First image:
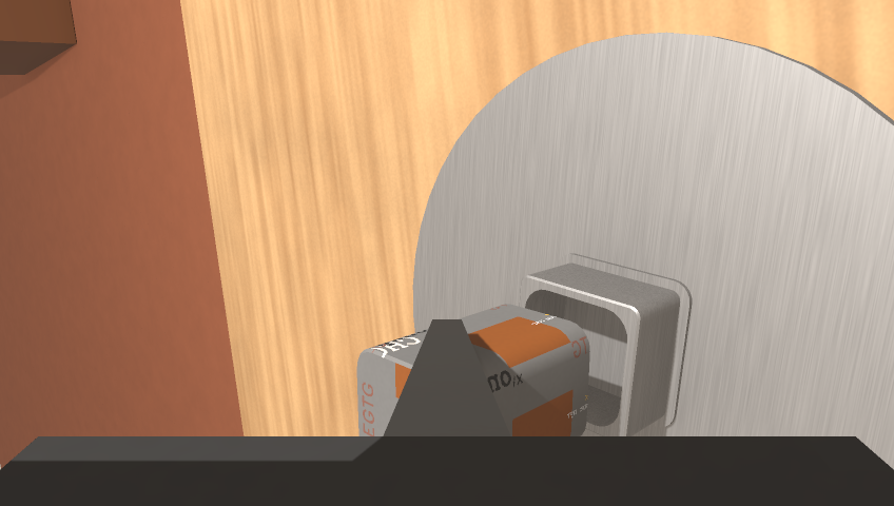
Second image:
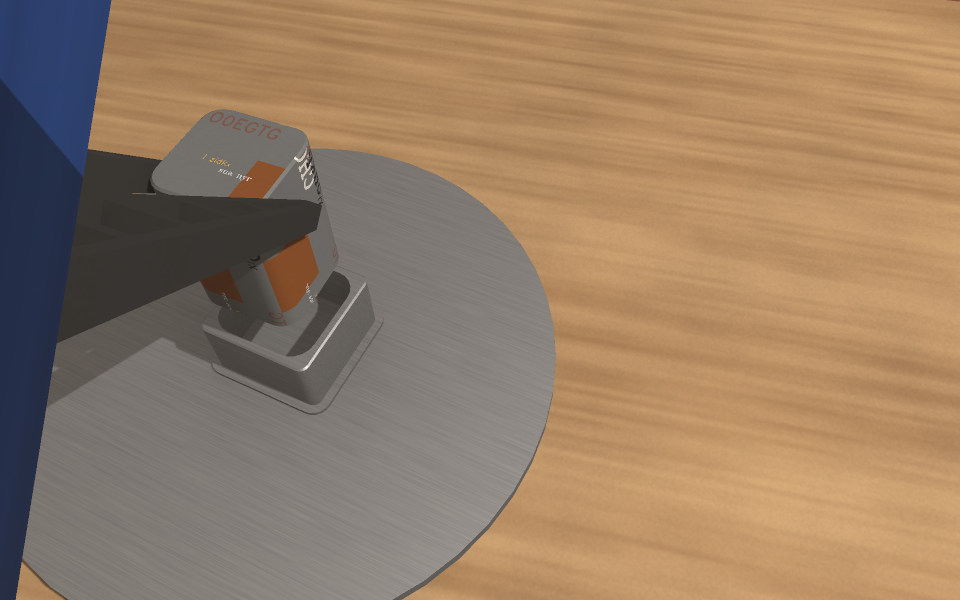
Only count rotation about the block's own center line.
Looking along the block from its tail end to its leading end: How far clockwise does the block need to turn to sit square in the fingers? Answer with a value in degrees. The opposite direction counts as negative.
0
